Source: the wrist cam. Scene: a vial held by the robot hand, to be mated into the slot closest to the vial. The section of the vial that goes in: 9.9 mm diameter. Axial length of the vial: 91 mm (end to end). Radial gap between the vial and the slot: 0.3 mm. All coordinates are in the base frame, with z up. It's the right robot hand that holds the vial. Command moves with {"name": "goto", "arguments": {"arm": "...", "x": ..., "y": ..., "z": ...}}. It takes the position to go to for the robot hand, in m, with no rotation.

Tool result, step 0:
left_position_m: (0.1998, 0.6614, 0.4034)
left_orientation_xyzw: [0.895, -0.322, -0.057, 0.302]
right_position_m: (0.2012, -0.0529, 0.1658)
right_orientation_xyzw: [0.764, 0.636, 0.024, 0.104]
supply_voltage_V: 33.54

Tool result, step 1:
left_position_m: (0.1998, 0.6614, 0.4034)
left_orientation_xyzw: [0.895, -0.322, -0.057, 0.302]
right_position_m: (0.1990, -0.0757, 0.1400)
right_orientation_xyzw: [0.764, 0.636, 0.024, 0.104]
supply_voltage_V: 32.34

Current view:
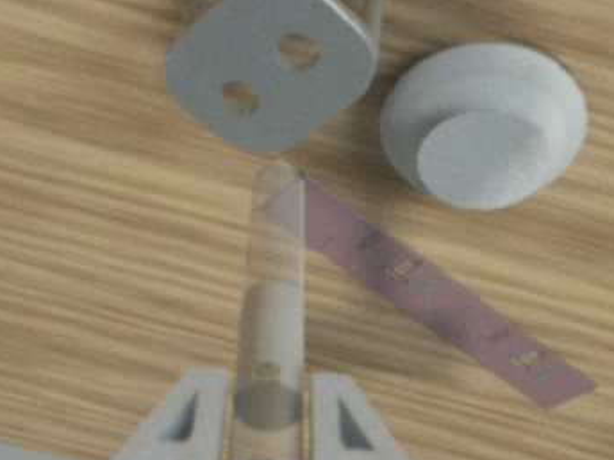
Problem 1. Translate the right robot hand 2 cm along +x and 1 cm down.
{"name": "goto", "arguments": {"arm": "right", "x": 0.2190, "y": -0.0757, "z": 0.1300}}

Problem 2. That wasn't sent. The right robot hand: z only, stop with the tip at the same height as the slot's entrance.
{"name": "goto", "arguments": {"arm": "right", "x": 0.1990, "y": -0.0757, "z": 0.1043}}
